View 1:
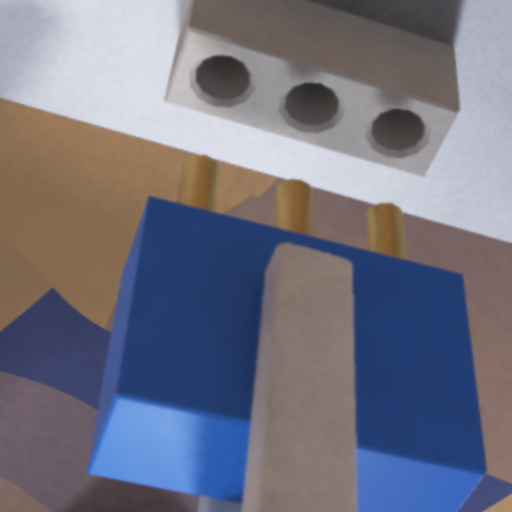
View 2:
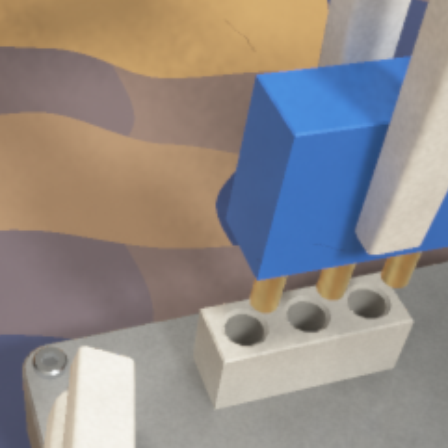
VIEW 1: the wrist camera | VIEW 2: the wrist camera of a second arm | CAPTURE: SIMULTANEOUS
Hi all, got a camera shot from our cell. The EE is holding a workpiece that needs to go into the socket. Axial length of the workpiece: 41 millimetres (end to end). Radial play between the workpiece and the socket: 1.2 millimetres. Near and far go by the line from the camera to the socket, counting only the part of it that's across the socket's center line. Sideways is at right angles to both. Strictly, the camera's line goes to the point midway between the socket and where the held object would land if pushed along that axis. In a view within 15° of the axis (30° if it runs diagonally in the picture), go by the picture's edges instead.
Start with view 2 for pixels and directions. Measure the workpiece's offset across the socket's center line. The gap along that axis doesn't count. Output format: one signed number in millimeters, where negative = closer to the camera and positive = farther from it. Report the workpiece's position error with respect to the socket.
-3.8
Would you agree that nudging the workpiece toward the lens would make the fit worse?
Yes
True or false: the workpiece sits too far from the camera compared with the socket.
False
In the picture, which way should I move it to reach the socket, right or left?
left
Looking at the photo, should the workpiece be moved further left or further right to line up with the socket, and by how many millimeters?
Further left, 2.6 mm
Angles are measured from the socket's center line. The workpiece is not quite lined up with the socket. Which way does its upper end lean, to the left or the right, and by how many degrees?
To the right, 2°
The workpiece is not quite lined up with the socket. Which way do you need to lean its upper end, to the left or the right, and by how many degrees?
To the left, 2°
